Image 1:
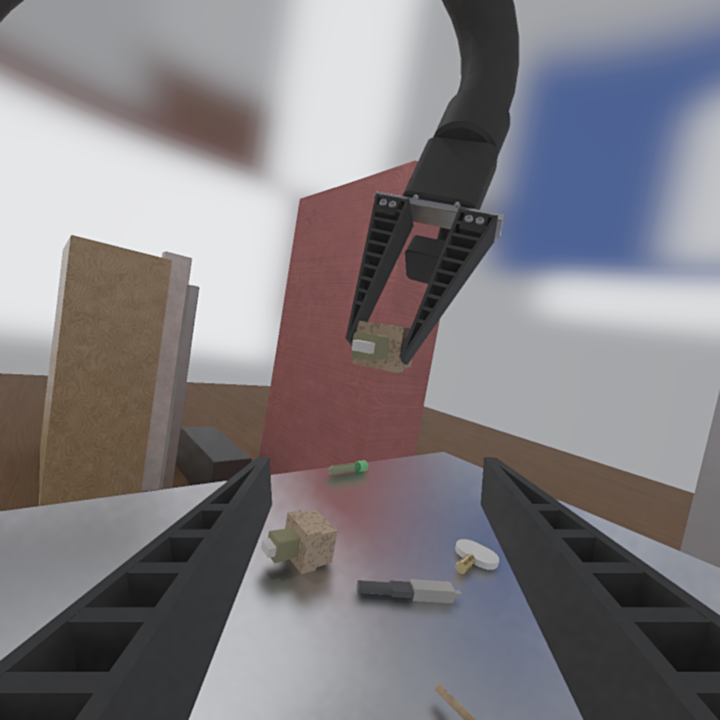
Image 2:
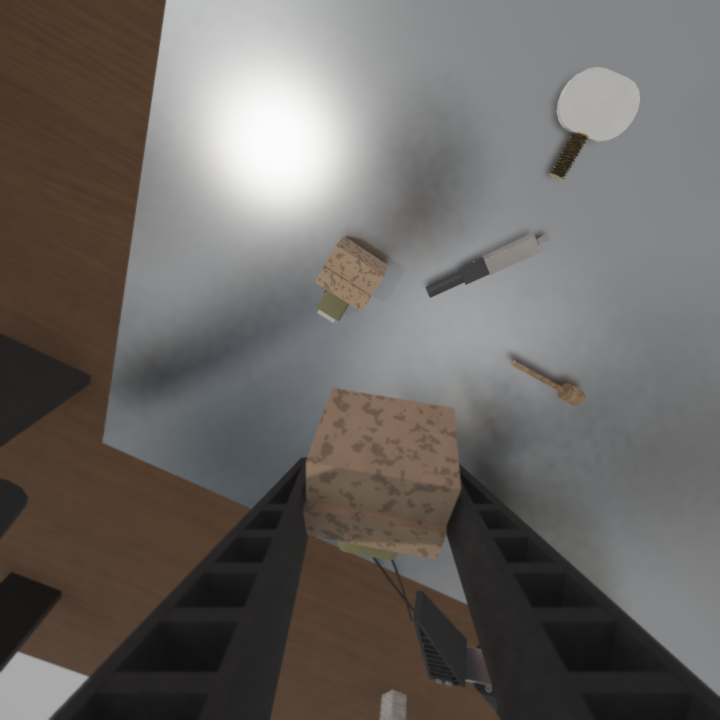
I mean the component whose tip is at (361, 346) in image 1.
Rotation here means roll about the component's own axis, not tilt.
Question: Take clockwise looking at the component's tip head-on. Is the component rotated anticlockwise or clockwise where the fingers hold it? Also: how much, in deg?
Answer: anticlockwise, 8°
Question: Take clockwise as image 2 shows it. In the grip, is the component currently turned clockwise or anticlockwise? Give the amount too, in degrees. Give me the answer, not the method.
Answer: clockwise, 8°
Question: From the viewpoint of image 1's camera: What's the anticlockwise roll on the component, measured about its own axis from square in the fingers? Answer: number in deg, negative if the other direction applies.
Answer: 8
